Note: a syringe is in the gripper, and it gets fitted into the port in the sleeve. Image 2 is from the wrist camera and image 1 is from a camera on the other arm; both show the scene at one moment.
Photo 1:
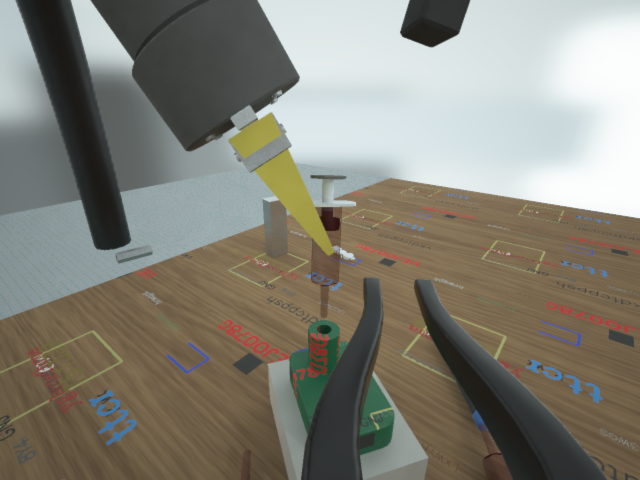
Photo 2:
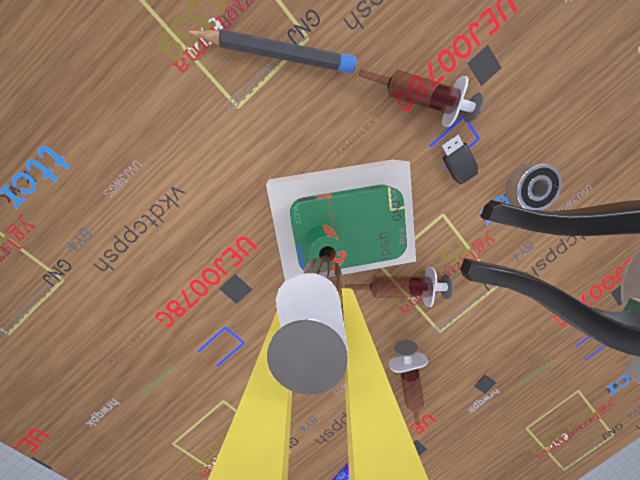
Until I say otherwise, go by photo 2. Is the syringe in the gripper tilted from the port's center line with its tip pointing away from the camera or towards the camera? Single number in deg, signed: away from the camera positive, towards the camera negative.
6
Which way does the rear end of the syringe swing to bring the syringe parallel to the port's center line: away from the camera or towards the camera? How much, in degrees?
away, 6 degrees
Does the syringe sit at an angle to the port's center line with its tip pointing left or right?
right
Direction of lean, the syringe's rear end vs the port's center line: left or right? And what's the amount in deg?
left, 8 degrees
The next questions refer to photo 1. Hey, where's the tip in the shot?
[323, 316]
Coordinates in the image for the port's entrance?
[324, 329]
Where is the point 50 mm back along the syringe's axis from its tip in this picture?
[326, 238]
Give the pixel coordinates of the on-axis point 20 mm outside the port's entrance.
[324, 302]
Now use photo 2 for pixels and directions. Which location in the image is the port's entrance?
[327, 254]
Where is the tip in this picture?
[325, 259]
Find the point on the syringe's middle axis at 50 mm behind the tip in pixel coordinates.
[318, 299]
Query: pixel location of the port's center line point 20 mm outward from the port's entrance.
[332, 267]
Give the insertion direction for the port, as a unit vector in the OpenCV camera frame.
[-0.10, -0.28, 0.96]
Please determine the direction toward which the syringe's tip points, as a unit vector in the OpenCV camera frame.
[0.07, -0.23, 0.97]
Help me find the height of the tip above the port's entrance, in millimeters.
8 mm
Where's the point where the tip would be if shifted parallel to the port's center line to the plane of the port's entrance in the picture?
[324, 254]
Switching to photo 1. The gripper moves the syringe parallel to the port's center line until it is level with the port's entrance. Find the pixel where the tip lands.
[323, 327]
